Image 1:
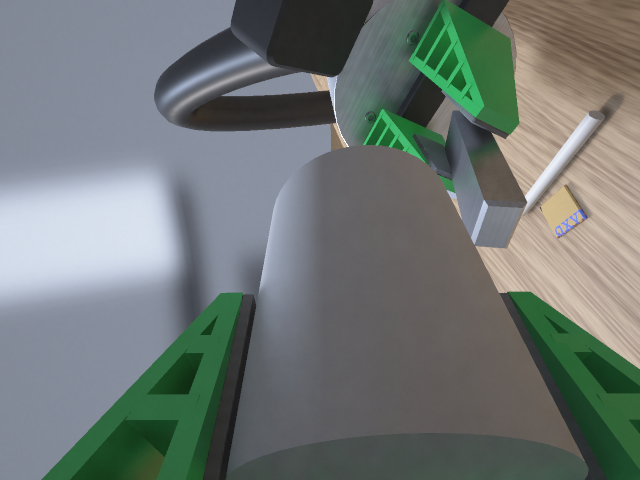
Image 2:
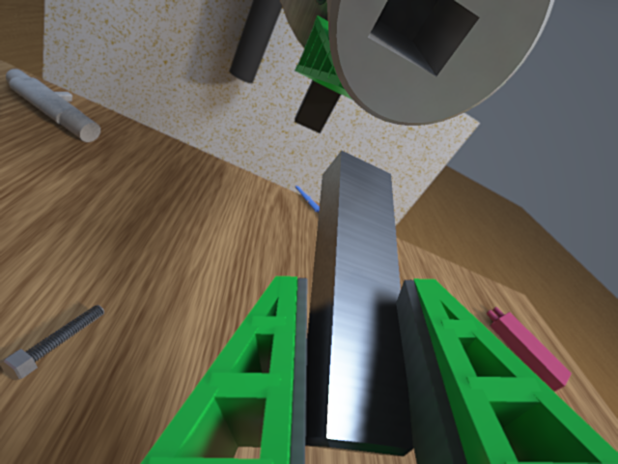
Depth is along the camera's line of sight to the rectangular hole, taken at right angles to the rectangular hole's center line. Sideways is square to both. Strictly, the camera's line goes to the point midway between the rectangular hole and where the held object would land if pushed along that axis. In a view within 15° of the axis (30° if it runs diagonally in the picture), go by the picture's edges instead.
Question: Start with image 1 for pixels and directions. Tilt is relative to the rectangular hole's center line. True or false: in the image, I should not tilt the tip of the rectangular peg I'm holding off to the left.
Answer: True
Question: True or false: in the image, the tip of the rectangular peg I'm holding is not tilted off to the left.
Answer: False
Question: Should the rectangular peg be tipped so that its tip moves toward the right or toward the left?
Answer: Its tip should move toward the right.
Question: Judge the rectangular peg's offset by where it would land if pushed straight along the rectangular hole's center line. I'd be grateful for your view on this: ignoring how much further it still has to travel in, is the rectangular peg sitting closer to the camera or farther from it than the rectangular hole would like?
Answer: farther
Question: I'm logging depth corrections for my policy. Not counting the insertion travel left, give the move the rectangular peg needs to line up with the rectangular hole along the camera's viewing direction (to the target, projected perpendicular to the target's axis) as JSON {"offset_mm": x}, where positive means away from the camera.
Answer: {"offset_mm": -20}
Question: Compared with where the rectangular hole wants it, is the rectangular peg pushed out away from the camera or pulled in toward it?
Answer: Pushed out
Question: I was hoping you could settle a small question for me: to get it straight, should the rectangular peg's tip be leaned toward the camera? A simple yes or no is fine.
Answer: No
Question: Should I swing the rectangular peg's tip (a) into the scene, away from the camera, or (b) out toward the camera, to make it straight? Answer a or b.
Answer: a
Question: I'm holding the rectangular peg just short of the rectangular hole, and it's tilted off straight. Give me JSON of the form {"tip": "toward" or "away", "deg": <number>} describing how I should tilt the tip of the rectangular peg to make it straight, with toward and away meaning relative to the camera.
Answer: {"tip": "away", "deg": 5}
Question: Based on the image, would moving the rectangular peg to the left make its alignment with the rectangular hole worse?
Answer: No
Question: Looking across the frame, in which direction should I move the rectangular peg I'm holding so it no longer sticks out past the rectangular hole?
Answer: To the left.
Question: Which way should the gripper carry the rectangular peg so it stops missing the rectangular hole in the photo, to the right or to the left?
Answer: It should carry it to the left.
